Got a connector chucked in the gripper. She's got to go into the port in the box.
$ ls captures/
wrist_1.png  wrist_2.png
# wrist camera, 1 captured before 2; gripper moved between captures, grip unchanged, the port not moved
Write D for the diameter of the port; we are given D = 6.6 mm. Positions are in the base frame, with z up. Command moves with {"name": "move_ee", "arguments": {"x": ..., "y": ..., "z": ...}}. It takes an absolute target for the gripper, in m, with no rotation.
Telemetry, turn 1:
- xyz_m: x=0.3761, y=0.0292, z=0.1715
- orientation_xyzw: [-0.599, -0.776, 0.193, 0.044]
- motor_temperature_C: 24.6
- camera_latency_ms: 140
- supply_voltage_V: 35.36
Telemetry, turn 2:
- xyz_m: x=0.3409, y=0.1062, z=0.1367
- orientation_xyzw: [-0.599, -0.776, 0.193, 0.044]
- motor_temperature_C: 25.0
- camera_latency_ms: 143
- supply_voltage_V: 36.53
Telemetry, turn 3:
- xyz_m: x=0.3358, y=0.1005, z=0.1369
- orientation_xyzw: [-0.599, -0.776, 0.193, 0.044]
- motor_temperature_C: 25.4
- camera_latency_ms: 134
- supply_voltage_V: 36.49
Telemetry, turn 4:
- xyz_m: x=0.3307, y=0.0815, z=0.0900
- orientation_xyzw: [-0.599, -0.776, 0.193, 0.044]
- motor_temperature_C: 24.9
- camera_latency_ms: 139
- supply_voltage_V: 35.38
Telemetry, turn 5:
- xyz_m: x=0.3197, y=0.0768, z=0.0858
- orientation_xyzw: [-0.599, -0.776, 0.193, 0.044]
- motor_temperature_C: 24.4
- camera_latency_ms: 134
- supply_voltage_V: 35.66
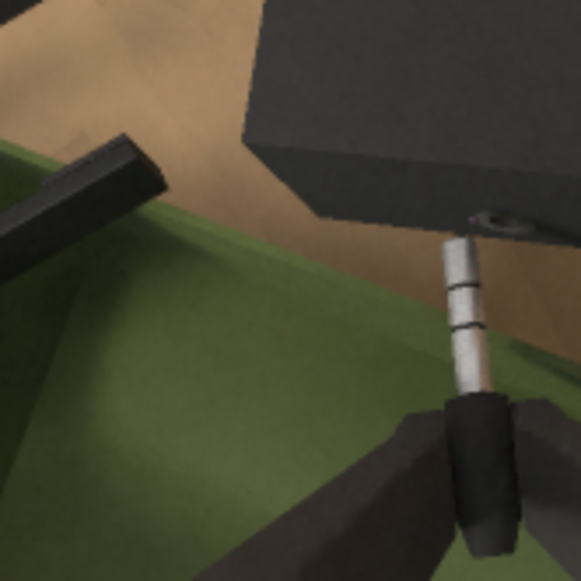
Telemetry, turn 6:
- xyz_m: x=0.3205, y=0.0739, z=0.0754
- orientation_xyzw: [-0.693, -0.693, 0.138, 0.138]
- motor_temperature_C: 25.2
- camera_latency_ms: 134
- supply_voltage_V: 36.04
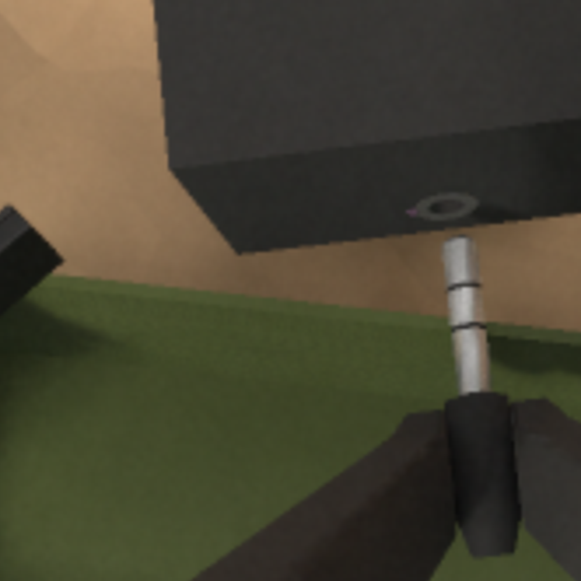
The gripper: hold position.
{"name": "move_ee", "arguments": {"x": 0.3205, "y": 0.0739, "z": 0.0754}}

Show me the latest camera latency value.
134 ms

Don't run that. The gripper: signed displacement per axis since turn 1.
x=-0.0556, y=0.0447, z=-0.0961
